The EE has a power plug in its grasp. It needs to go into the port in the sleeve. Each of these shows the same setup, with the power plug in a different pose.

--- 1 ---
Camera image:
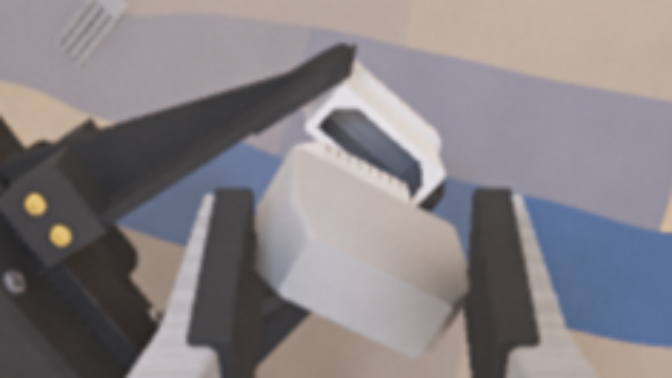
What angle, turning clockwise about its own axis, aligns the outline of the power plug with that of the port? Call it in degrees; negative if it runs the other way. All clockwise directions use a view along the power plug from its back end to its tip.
+13

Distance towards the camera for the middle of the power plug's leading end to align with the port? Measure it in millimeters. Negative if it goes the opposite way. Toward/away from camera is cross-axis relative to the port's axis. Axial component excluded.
-2.5
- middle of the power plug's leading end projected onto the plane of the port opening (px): [348, 142]

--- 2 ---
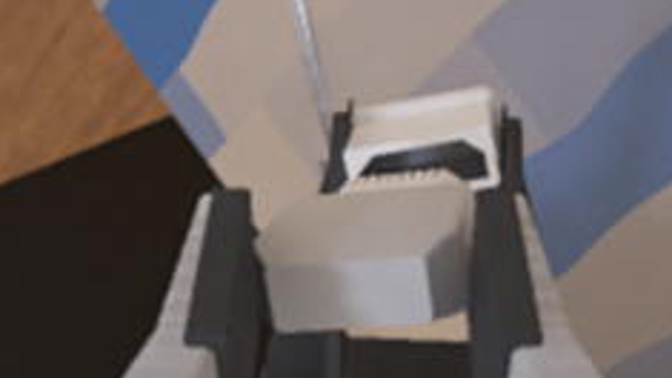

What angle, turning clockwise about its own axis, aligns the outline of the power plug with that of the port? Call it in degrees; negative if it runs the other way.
-3

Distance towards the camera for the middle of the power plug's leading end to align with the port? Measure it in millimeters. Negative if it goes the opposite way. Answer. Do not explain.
+1.0
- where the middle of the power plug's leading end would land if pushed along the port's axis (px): [404, 171]

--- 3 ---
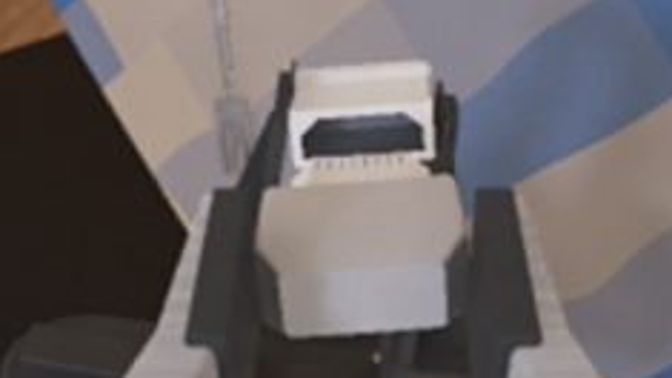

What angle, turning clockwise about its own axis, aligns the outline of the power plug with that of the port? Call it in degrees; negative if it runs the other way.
0

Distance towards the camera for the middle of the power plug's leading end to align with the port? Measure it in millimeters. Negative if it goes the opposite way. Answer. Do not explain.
0.0
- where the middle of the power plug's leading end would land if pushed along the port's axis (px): [360, 135]

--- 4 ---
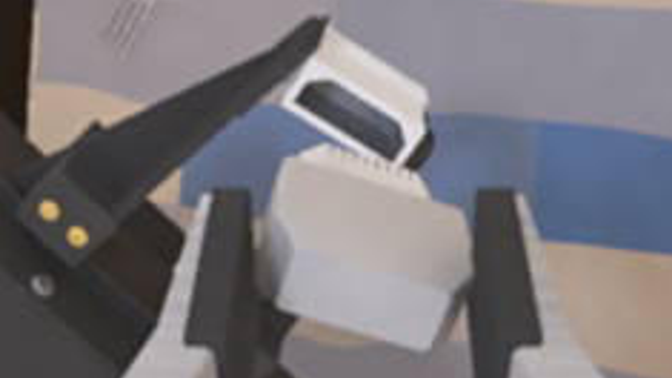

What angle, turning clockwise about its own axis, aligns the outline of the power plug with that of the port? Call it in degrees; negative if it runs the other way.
+14

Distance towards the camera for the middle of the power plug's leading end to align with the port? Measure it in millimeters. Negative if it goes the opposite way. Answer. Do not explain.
+1.1
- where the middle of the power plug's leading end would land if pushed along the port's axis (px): [363, 122]

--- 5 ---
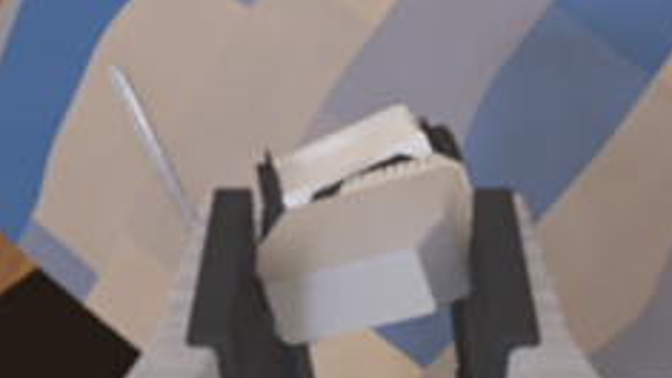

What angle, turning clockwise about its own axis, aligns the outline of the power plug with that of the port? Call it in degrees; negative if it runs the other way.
-4

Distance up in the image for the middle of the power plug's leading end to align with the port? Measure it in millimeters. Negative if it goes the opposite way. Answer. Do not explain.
-1.9
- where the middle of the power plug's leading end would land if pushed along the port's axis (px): [395, 181]
